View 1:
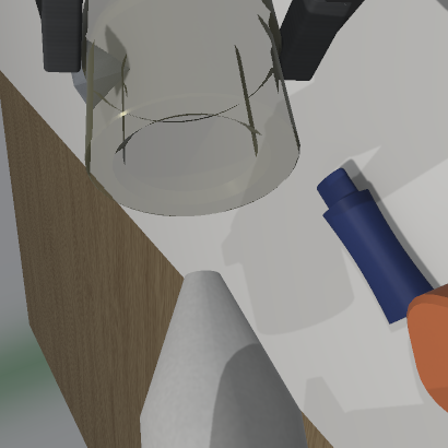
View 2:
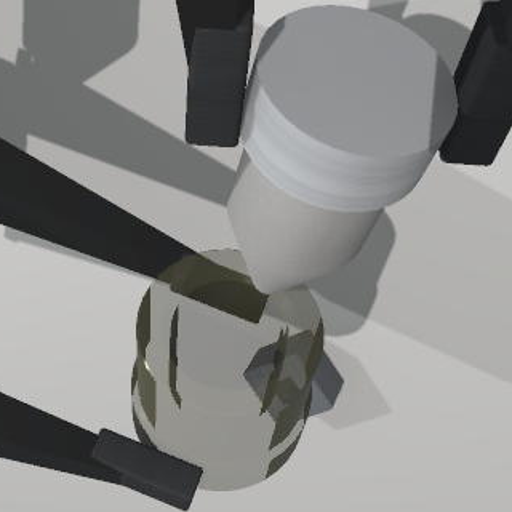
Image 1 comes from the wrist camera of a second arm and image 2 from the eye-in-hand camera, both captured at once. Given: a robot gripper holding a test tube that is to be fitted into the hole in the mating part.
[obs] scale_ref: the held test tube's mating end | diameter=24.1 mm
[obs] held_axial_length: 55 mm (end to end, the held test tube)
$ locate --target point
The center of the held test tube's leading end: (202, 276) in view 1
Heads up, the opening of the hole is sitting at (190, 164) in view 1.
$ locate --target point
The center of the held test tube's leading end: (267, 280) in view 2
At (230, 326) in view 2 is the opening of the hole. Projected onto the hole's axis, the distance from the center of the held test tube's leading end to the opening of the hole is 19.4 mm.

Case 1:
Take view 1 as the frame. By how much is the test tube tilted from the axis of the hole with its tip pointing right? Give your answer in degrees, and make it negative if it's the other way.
-1
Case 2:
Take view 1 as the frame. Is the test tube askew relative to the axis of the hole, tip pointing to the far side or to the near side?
near side
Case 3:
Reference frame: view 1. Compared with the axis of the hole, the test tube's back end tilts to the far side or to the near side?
far side
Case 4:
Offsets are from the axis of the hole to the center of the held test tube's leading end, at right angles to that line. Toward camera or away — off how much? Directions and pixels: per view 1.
5.7 mm away from the camera.
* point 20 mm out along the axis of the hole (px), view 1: (201, 265)
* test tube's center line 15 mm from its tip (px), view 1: (213, 369)
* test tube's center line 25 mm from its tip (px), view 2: (302, 202)
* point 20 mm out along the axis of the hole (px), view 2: (238, 274)
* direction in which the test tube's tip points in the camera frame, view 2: [-0.17, 0.58, 0.80]
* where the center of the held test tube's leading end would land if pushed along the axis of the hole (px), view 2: (257, 330)
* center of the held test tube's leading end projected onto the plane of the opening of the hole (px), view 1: (192, 181)
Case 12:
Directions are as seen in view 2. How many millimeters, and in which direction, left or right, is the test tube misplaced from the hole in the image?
5.6 mm, right
